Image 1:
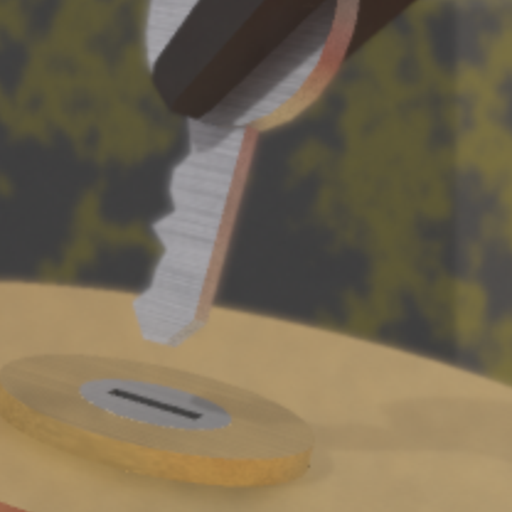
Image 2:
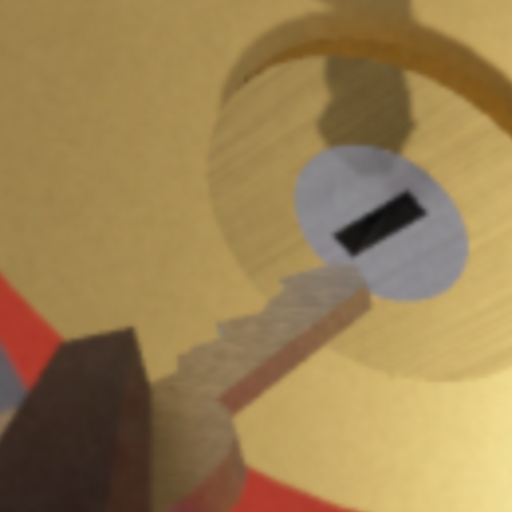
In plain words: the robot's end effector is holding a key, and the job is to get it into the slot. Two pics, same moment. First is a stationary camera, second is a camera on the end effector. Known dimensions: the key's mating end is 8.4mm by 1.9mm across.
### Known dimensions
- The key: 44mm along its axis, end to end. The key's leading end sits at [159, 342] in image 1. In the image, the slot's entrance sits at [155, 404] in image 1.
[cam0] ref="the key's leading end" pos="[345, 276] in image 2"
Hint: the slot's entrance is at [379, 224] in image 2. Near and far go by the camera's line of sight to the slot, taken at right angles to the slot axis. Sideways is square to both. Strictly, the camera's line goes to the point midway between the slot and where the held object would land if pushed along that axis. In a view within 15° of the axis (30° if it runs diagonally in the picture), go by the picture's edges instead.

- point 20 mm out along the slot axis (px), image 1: [194, 202]
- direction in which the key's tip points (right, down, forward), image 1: [-0.26, 0.96, 0.00]
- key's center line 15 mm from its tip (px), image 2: [226, 365]
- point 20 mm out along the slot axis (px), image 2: [267, 390]
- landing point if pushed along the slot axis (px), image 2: [376, 229]
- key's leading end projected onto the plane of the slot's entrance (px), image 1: [147, 403]
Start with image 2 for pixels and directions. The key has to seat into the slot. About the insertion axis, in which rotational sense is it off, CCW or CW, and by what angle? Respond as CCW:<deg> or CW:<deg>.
CW:25
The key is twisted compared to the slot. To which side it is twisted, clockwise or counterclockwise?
Clockwise
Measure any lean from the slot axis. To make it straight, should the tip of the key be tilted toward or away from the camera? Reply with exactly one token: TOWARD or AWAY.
TOWARD
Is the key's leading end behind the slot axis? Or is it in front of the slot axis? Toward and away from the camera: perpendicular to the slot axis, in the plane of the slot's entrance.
behind
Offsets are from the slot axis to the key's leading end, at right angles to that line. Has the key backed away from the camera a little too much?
Yes
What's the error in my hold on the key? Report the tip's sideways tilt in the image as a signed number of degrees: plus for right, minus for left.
13°
